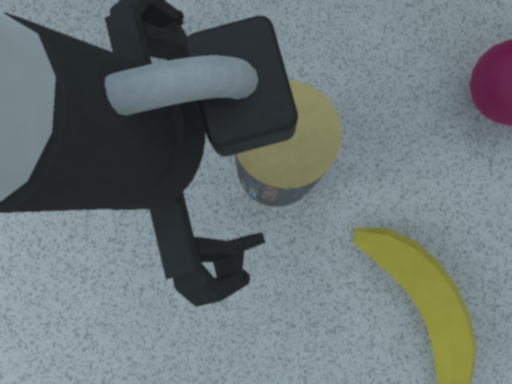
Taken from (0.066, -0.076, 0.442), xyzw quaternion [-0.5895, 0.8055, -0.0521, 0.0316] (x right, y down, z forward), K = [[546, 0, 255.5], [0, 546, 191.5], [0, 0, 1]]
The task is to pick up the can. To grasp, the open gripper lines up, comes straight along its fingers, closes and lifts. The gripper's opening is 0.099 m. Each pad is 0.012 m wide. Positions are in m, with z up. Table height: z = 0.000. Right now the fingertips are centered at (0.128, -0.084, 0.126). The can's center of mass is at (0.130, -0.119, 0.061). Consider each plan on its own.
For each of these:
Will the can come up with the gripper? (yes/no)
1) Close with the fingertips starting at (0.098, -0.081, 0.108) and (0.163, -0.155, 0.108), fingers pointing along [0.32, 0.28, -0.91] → yes
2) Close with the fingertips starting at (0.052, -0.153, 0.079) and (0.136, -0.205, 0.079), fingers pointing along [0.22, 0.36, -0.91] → no
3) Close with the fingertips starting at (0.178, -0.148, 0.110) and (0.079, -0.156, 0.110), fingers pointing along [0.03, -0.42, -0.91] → no
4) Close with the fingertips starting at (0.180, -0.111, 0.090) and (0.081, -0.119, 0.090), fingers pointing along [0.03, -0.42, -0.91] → yes
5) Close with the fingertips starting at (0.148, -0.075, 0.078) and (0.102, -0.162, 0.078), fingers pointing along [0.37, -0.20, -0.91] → yes
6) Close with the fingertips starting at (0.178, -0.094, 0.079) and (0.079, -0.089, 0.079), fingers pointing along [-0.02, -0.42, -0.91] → no
